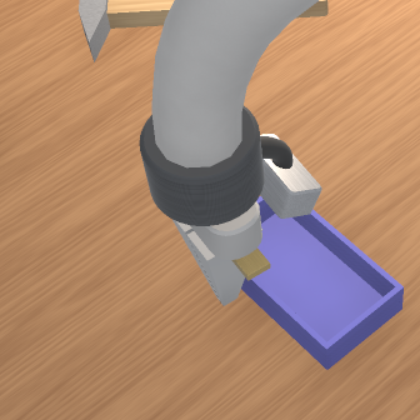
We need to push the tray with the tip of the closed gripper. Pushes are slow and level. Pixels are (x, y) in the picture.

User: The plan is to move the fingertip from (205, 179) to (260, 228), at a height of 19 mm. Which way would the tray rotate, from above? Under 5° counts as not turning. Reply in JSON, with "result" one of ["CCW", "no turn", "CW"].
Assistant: {"result": "no turn"}
